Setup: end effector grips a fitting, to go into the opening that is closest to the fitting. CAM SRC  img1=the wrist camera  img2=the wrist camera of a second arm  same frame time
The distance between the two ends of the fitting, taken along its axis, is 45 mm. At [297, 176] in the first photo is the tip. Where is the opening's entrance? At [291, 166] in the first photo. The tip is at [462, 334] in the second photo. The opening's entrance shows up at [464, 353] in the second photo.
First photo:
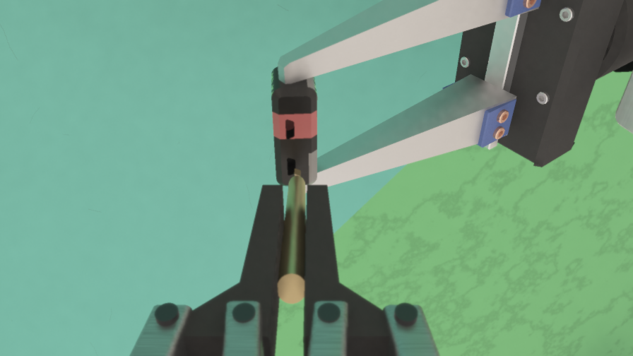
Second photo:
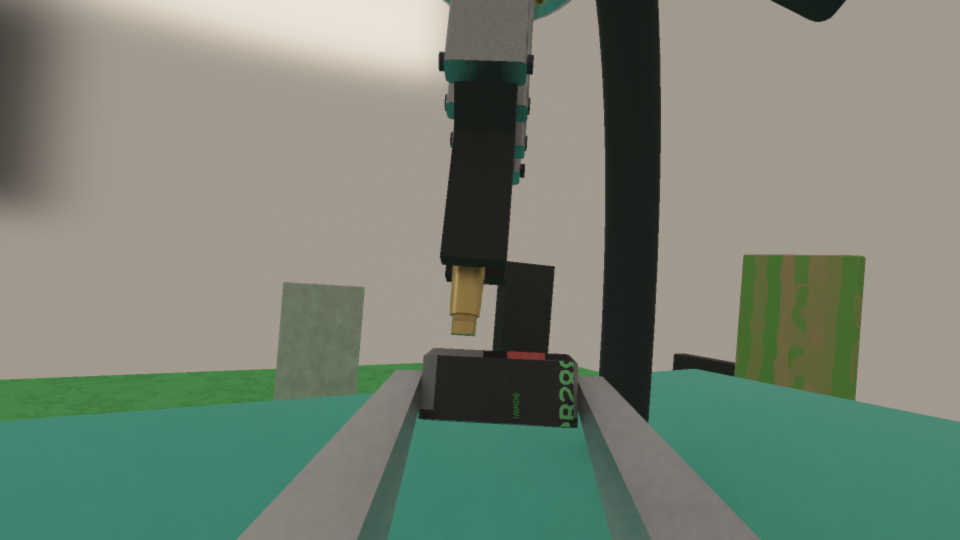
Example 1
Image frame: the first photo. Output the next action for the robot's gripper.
Swing the fitting's back end 4 degrees right, pivoting on its tip. Twist it 3 degrees counterclockwise, as seen from its back end. Move the fitting 2 mm left and 1 mm towards the camera. Then guide it straight in.
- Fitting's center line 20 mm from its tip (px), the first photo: [295, 219]
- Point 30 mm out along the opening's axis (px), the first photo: [295, 233]
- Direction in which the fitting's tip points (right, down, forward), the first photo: [0.00, -0.59, 0.81]
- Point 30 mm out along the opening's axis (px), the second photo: [471, 238]
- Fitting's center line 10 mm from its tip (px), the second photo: [466, 295]
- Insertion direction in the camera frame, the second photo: [-0.06, 0.95, -0.29]
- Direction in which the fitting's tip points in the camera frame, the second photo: [-0.09, 0.93, -0.36]
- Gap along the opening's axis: 4 mm
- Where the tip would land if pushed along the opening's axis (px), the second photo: [461, 352]
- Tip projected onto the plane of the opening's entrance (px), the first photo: [296, 168]
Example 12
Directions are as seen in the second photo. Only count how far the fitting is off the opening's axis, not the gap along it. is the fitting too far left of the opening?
yes
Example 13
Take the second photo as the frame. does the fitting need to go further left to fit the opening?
no
